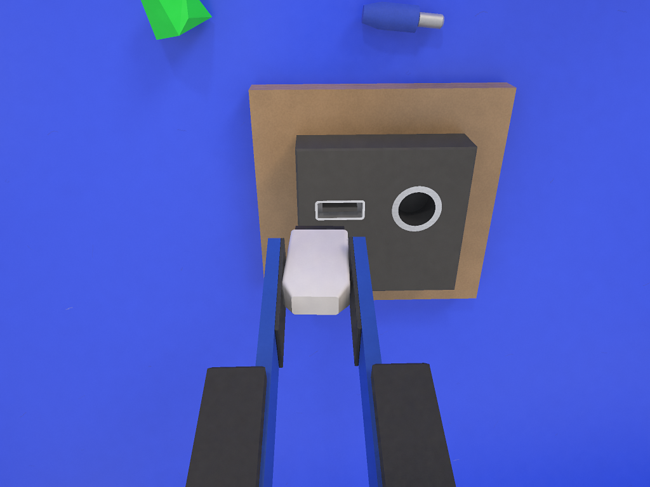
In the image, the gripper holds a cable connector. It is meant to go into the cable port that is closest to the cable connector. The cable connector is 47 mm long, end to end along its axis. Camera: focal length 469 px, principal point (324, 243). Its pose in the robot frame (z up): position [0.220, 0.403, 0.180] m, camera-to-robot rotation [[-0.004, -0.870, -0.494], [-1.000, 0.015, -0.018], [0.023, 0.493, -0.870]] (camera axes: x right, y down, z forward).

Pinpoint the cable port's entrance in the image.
(340, 210)
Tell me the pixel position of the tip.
(320, 233)
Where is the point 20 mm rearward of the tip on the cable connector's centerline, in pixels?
(318, 259)
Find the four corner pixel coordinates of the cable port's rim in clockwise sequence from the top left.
(317, 203), (362, 202), (362, 217), (317, 218)
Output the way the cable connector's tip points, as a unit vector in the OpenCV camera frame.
[0.02, -0.49, 0.87]
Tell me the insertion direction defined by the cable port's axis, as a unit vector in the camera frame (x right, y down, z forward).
[-0.02, -0.49, 0.87]
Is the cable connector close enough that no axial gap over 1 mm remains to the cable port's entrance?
No
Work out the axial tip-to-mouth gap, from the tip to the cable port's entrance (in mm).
21.4
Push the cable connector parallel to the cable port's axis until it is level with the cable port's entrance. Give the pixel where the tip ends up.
(319, 209)
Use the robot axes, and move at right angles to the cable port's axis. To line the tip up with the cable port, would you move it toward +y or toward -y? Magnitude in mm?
9.0 mm -y
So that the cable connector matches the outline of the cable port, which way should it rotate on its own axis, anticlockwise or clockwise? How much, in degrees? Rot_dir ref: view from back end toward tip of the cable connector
0.1° clockwise
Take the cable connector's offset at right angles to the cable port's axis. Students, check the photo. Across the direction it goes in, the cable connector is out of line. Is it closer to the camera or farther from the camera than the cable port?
Closer
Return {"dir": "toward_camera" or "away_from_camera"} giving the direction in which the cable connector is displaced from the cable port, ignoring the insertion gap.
{"dir": "toward_camera"}
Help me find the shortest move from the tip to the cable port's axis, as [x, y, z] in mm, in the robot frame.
[-0.5, -9.0, 0.0]
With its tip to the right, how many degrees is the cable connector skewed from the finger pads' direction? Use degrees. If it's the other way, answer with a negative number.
2.6
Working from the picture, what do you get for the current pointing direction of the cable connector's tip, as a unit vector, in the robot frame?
[-0.01, -0.04, -1.00]
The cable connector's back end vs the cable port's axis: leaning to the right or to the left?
Left
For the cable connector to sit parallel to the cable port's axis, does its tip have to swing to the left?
Yes
